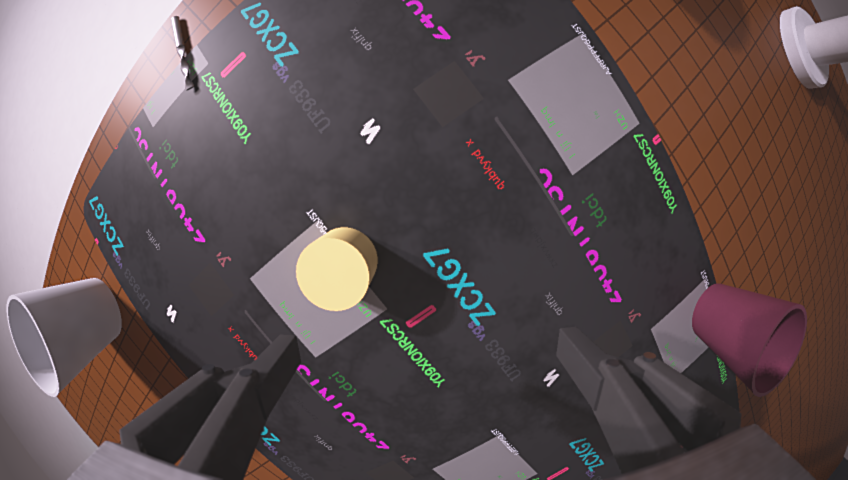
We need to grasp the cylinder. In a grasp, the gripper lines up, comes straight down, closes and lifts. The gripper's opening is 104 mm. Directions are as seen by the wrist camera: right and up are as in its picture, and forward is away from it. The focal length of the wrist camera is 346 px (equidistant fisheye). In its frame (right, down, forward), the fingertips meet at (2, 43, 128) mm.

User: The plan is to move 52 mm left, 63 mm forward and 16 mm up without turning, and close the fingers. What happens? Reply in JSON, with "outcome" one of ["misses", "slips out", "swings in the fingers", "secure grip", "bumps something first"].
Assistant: {"outcome": "secure grip"}
